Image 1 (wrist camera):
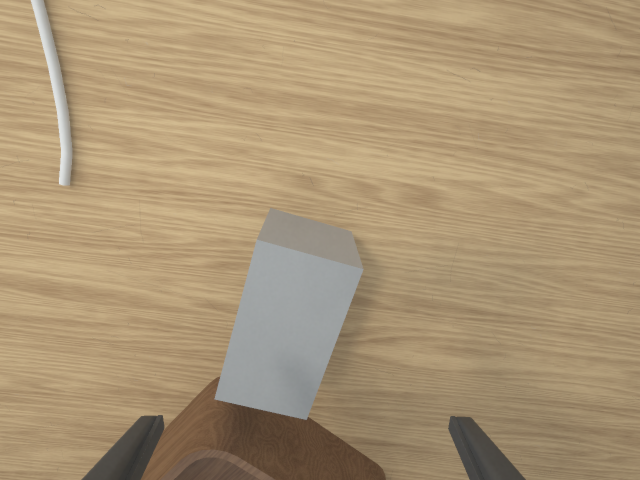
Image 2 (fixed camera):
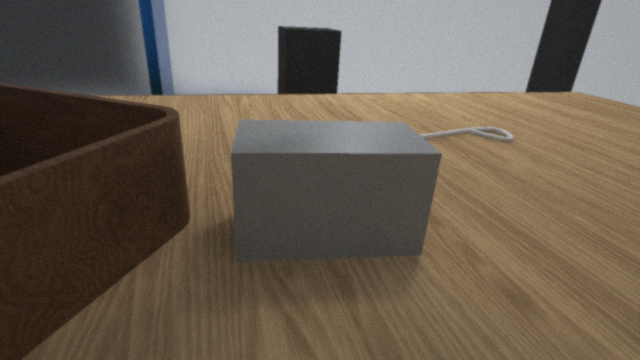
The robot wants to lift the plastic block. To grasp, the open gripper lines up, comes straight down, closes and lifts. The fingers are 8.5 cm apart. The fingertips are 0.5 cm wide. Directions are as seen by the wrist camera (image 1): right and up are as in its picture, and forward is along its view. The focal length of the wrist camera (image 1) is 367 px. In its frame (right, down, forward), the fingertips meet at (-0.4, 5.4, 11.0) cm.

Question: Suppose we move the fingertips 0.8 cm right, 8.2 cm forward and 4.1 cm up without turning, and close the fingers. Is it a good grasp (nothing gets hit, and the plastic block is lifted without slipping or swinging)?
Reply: No.

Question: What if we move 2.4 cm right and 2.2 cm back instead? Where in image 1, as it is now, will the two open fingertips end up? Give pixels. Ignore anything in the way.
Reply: (226, 468) and (582, 468)

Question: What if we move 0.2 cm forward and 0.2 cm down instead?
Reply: (166, 426) and (446, 427)
